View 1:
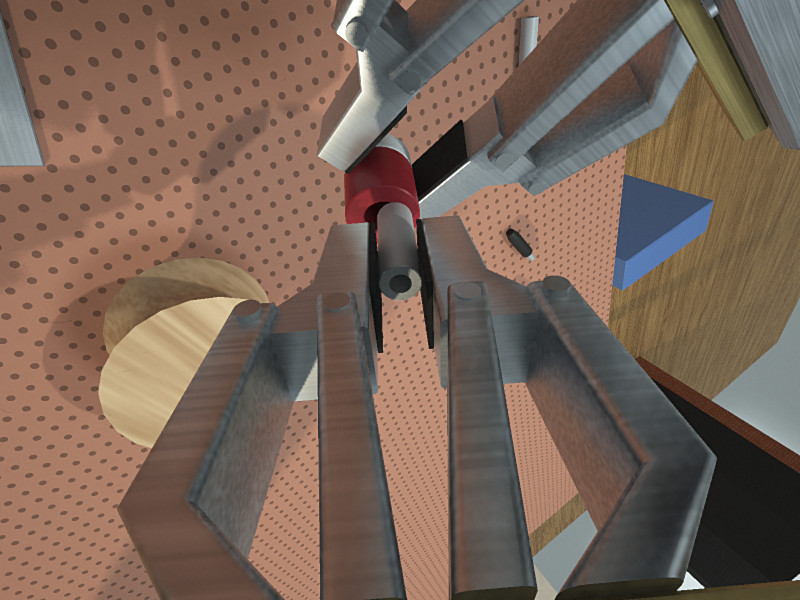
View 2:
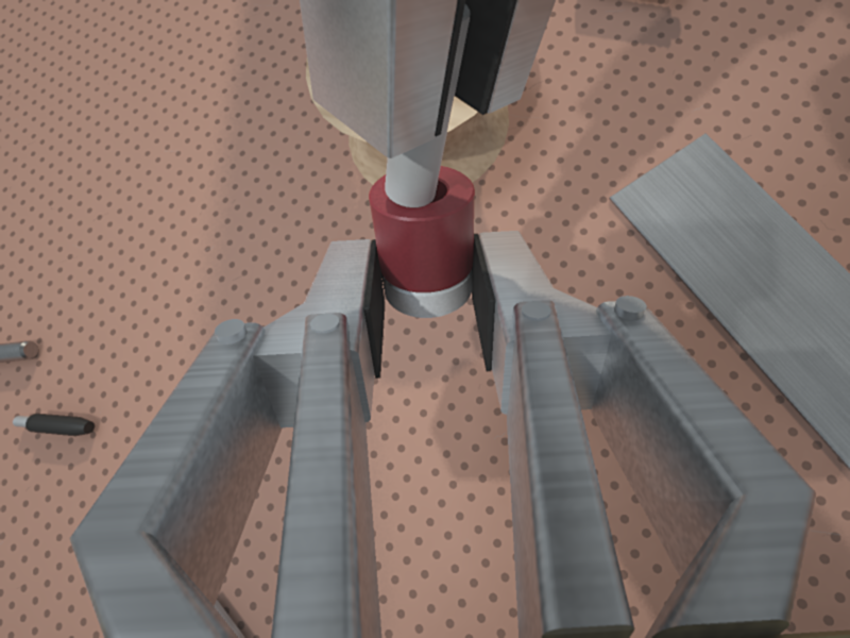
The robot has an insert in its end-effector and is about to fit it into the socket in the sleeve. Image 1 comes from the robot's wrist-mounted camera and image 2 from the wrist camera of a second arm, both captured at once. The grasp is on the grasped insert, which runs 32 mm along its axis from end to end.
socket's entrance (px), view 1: (383, 217)
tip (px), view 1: (394, 218)
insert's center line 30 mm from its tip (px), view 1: (400, 280)
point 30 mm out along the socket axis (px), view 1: (392, 300)
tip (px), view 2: (410, 190)
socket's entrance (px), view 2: (421, 189)
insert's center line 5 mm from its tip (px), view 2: (413, 168)
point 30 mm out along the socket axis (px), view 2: (408, 9)
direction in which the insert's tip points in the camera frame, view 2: [-0.15, 0.56, 0.81]
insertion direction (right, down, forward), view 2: [0.05, 0.68, 0.73]
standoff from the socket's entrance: 1.4 mm
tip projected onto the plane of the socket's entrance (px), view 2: (410, 196)
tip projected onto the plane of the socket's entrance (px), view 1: (394, 215)
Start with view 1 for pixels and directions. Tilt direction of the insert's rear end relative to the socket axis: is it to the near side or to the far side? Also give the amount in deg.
near side, 14 degrees
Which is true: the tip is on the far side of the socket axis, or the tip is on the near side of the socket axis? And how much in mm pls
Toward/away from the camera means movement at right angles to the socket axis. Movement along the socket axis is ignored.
near side, 0.2 mm
